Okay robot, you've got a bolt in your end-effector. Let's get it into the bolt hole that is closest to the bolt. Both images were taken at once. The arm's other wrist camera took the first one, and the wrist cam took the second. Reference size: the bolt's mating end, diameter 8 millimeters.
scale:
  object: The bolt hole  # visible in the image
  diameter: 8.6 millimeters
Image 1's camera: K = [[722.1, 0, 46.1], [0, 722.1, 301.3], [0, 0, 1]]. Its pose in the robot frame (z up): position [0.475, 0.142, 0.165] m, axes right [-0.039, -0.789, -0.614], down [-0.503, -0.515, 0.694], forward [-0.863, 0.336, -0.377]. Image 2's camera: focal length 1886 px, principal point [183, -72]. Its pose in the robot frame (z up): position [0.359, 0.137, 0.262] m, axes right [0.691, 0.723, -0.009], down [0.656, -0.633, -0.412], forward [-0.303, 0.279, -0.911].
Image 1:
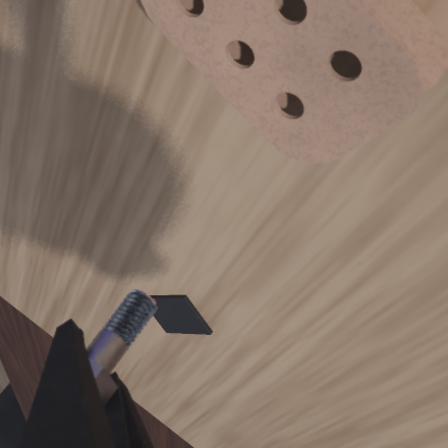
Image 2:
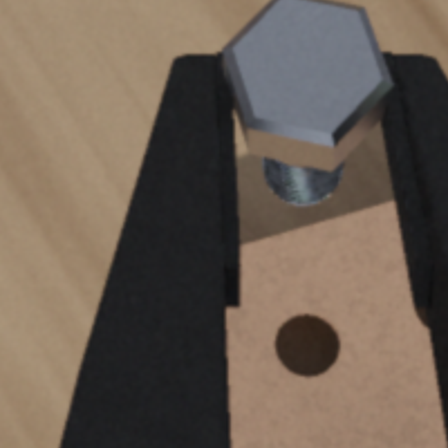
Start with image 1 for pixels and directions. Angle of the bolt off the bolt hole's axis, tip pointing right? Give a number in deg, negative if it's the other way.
-2.1

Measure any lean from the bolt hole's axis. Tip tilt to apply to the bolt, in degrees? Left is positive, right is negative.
-2.1°

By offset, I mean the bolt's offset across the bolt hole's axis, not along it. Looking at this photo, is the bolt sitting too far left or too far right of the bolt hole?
It's sitting too far right.

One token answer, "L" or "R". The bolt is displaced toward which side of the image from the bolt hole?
R

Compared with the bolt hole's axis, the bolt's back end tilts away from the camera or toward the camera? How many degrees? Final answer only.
0.4 degrees away

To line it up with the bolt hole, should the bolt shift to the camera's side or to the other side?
the camera's side
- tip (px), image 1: [143, 300]
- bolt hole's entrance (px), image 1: [289, 106]
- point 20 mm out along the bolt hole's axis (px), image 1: [251, 151]
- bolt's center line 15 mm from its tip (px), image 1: [108, 347]
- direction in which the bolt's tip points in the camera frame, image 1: [0.59, -0.72, 0.37]
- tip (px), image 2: [302, 167]
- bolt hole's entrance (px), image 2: [307, 344]
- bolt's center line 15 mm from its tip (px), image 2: [304, 119]
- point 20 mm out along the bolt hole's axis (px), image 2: [315, 309]
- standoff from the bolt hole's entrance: 71.2 mm
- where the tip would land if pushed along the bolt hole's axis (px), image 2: [276, 328]
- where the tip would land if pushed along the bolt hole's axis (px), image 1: [290, 119]
